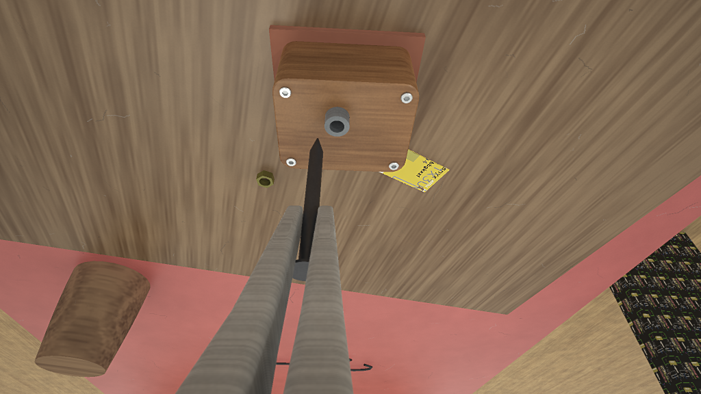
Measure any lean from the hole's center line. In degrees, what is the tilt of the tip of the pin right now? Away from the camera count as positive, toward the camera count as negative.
-2°

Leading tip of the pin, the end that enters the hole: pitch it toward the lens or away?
Away

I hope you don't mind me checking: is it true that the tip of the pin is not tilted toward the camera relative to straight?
No

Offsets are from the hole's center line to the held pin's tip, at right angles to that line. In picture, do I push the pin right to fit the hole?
Yes

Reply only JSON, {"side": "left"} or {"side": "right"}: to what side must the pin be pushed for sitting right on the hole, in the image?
{"side": "right"}

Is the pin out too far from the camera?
Yes

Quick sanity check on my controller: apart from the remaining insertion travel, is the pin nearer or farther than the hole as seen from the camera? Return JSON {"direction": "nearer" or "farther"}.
{"direction": "farther"}
